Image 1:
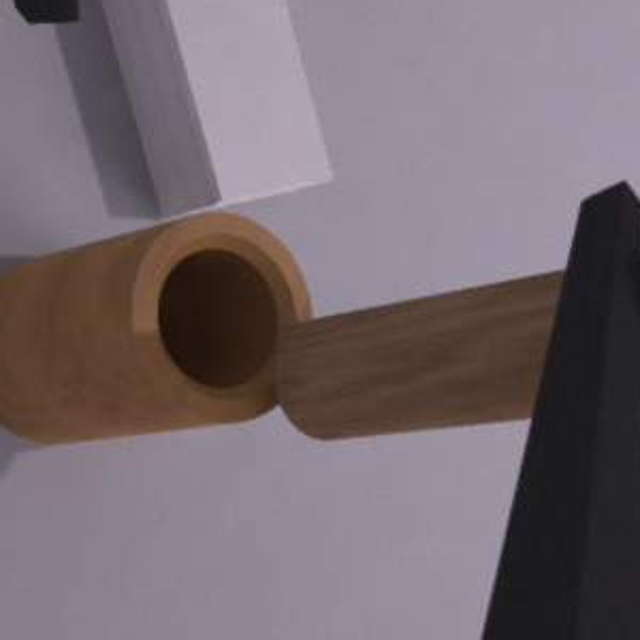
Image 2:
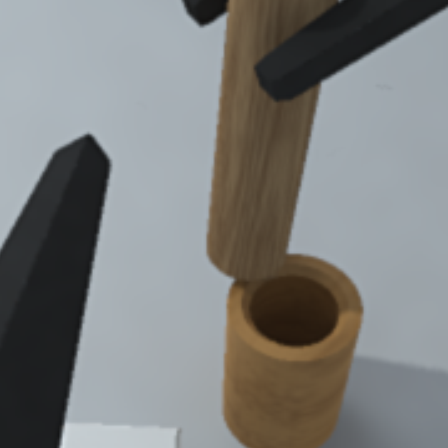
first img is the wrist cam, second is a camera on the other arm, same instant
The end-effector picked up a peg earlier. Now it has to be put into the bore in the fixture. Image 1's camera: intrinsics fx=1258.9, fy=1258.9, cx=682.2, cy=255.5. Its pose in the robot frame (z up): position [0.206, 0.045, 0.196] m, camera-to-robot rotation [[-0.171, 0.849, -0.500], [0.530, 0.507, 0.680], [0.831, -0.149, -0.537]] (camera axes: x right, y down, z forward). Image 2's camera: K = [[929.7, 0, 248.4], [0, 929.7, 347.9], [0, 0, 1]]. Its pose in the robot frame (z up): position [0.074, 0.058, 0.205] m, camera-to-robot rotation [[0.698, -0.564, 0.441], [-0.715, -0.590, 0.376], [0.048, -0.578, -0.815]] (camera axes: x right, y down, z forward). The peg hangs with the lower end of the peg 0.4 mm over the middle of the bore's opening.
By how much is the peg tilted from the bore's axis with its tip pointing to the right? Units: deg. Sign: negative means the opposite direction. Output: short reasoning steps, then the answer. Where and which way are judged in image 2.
Tip at [245, 256]
30 mm back along its center line: [264, 124]
If it were straight, that would be at [254, 121]
The difference has a component of 10.5 px to the right
At about 6.83 px/mm, that's 10.5 / 6.83 = 1.5 mm
Its back end leans asin(1.5 / 30) = 3° that way, so its tip points to the left
Answer: -3

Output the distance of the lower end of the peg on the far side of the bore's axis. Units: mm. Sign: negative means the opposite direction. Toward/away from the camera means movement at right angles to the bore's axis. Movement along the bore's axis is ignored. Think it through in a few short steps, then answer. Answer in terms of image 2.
Image 2: tip at [245, 256], bore at [295, 305]
Image 1: tip at [315, 380], bore at [228, 316]
Let g be the gap along the axis, d the offset away from image 2's camera, and s the offset to the right in image 2
s ≈ -9.3 mm
In image 2 it looks 7.1 mm out along the axis: 0.62 g + 0.78 d + 0.04 s = 7.1
In image 1 it looks 9.0 mm across the axis (down is positive): 1.0 d + 0.02 s = 9.0
Solving: g = 0.5 mm, d = 9.2 mm
Answer: 9.2
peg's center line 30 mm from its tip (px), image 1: [505, 351]
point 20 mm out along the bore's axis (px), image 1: [357, 291]
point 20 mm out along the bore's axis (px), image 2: [306, 222]
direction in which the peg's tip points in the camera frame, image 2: [-0.10, 0.56, 0.82]
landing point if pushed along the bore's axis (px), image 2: [245, 258]
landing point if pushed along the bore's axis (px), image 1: [313, 380]
